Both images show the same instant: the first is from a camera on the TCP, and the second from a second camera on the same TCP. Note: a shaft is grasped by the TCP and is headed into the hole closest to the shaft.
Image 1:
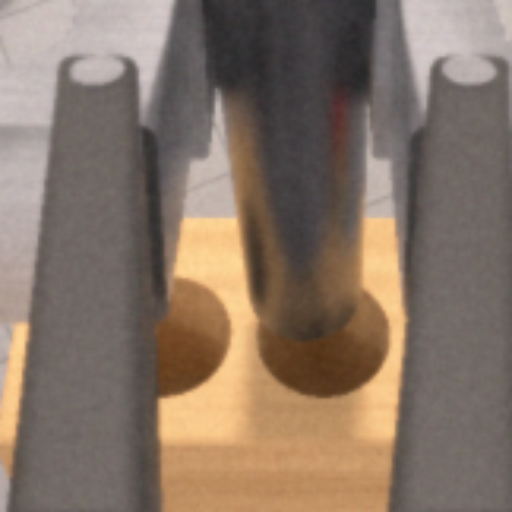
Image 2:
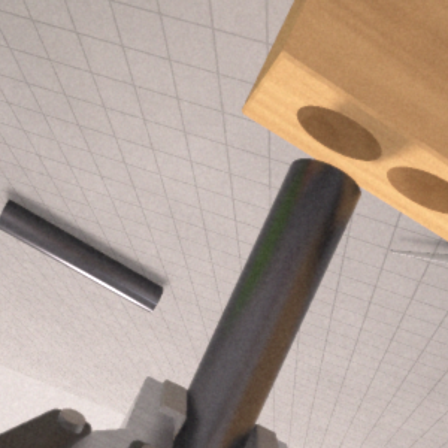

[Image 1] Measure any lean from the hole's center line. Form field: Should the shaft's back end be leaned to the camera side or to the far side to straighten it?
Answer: The back end should be leaned 7° to the far side.

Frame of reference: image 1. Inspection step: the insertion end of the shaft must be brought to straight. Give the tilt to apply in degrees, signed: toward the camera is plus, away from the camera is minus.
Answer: 7°

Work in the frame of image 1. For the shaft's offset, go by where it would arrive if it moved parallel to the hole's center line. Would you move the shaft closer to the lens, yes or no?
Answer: Yes

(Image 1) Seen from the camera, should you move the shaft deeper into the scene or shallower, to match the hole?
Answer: Shallower

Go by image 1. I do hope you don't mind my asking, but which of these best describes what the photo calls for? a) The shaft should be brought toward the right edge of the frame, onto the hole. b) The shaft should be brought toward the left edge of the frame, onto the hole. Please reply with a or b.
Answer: a

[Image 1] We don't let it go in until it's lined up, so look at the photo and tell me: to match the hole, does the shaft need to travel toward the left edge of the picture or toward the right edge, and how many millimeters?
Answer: Toward the right edge, 2.9 mm

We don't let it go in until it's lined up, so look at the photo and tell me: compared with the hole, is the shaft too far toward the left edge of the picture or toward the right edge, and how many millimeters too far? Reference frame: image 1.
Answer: Toward the left edge, 2.9 mm
